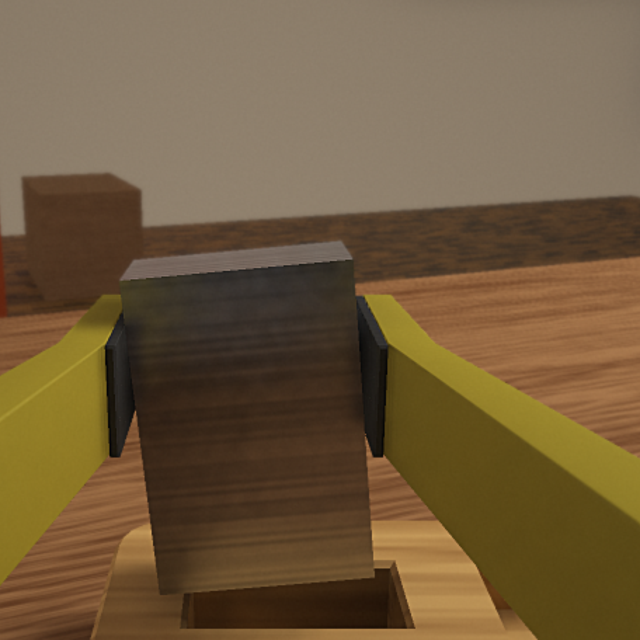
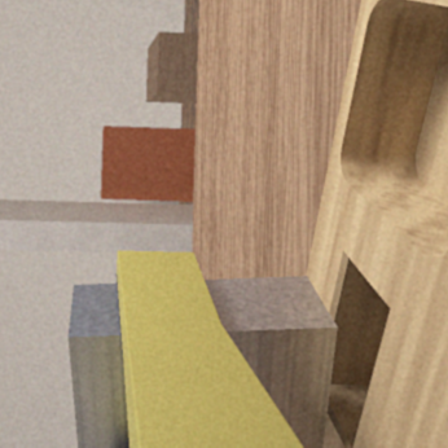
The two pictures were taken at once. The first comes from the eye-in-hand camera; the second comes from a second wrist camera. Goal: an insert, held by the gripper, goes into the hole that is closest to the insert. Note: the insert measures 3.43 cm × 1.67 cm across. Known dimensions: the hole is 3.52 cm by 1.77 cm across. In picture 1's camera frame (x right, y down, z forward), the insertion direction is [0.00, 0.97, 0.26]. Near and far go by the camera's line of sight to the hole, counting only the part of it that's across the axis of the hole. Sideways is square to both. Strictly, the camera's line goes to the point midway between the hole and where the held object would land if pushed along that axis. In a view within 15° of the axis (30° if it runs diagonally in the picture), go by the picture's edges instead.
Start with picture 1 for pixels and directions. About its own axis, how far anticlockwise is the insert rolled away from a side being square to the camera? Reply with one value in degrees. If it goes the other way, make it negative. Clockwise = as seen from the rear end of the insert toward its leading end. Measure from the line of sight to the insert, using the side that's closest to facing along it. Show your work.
Across its leading end, its midline runs from [164, 567] to [367, 550]
Square to the camera, that would run from [164, 569] to [367, 548]
So it's rolled about 2° clockwise
Final answer: -2

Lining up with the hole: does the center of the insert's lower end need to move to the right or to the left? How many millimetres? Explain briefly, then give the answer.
Leading end at [265, 559], hole at [294, 592]
Gap along the axis ≈ 5.7 mm
Pushed straight in, it lands at [265, 588]
Its miss has a component of 28.7 px to the left
Scale that way ≈ 5.91 px/mm
Offset = 28.7 / 5.91 = 4.9 mm
Final answer: 4.9 mm right

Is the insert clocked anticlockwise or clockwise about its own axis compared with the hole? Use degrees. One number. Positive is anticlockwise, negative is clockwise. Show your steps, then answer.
Across its leading end, its midline runs from [164, 567] to [367, 550]
Matched to the hole, that would run from [164, 567] to [367, 550]
So it's rolled about 0°
Final answer: 0

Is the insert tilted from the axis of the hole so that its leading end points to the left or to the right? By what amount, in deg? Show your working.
Leading end at [265, 559]
50 mm back along its center line: [237, 268]
If it were straight, that would be at [267, 269]
The difference has a component of 30.7 px to the left
At about 6.48 px/mm, that's 30.7 / 6.48 = 4.7 mm
Its rear end leans asin(4.7 / 50) = 5° that way, so its leading end points to the right
Final answer: 5° right

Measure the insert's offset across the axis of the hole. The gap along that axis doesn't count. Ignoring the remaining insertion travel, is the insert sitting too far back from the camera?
Yes.

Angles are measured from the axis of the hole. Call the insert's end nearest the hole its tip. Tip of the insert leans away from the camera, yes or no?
No

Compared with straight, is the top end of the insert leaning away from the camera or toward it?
Away
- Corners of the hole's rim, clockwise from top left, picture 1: [193, 563], [390, 563], [408, 624], [186, 624]
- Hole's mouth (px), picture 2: [346, 351]
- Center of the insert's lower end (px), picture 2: [314, 366]
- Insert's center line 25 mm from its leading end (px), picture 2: [198, 370]
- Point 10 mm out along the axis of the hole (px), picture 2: [300, 350]
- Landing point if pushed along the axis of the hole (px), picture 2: [340, 366]

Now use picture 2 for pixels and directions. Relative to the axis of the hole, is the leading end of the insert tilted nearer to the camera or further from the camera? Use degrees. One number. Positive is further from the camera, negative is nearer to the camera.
-5

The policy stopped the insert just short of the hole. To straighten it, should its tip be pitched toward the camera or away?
Its tip should be pitched away from the camera.
